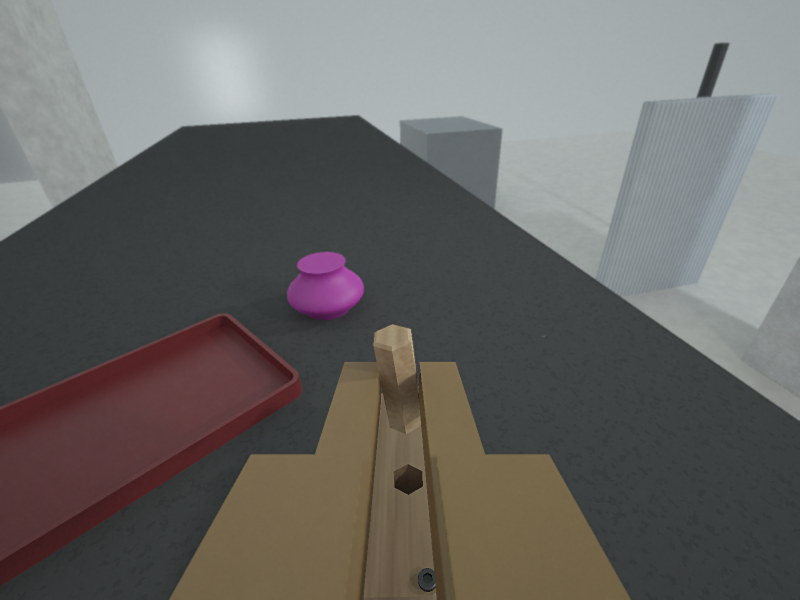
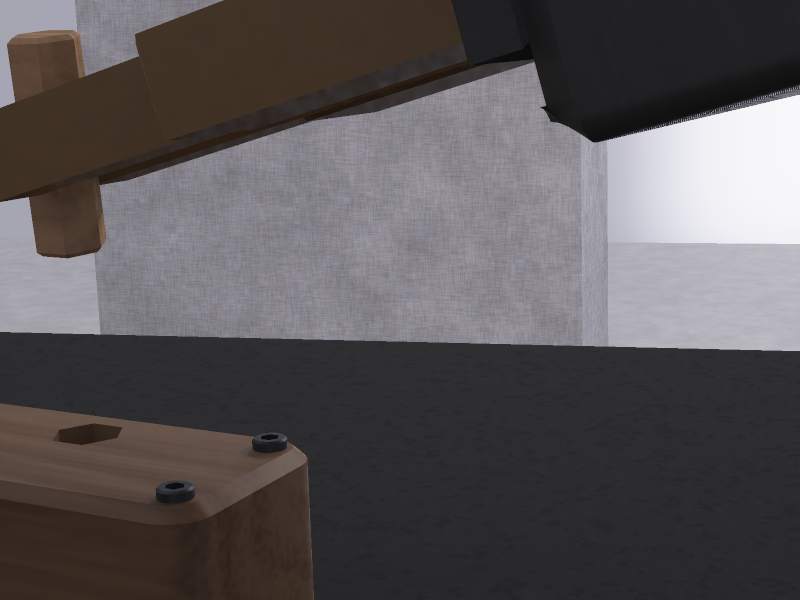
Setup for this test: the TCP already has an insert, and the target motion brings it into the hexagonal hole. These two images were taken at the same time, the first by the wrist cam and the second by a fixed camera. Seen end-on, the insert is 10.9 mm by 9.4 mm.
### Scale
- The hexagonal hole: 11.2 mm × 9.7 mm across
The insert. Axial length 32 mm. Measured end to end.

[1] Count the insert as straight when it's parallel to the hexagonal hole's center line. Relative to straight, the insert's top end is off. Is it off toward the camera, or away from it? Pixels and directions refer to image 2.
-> toward
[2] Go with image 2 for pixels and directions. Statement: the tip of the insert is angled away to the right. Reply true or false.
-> true
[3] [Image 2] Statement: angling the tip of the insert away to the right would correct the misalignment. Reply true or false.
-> false
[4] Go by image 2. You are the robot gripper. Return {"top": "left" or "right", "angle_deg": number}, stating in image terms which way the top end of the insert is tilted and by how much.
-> {"top": "left", "angle_deg": 3}
